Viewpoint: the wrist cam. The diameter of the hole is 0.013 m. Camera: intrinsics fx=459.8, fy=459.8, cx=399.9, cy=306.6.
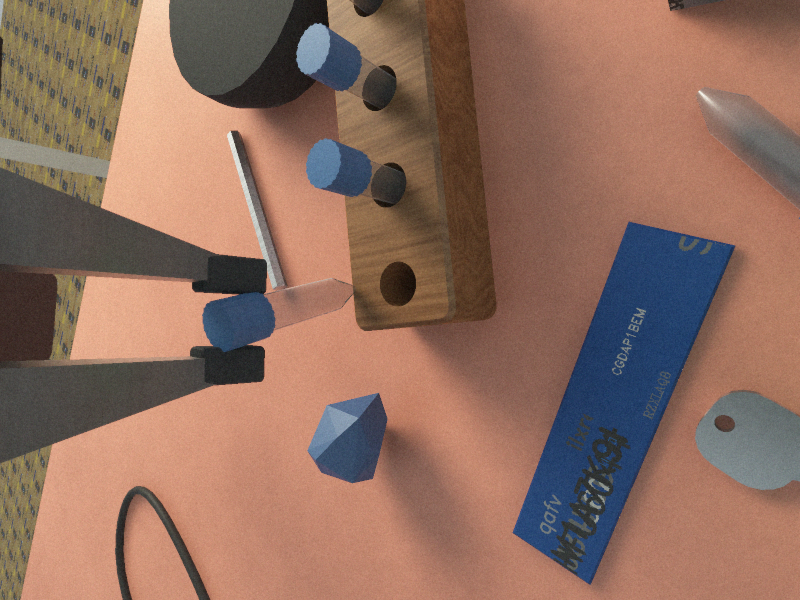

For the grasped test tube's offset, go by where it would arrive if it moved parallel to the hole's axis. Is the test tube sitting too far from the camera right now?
Yes
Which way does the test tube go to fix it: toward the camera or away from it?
Toward the camera, 16.8 mm.
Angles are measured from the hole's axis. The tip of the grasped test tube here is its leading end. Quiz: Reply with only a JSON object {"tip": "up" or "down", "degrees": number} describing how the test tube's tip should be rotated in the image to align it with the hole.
{"tip": "down", "degrees": 12}
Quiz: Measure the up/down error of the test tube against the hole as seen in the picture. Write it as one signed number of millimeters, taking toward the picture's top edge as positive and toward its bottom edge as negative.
-1.8 mm
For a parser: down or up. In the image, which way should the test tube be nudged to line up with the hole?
up
